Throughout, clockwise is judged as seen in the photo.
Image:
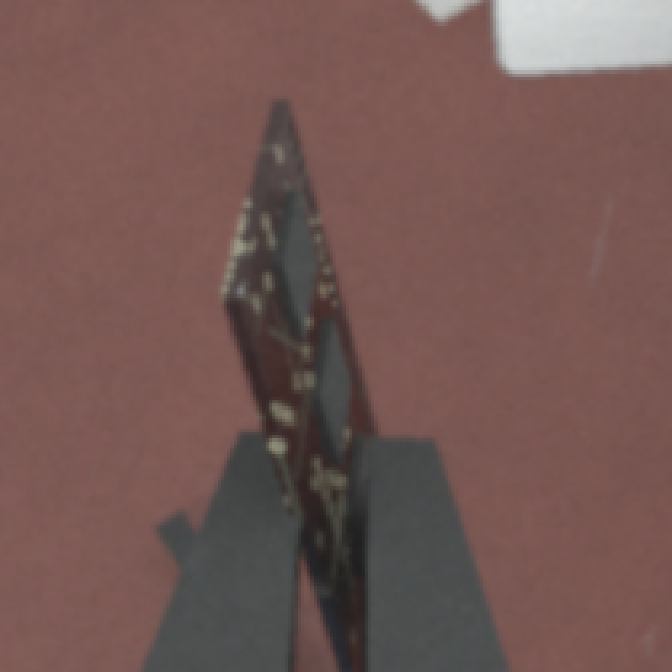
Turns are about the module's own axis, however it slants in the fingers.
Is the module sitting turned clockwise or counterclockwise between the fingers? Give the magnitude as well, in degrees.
counterclockwise, 14°
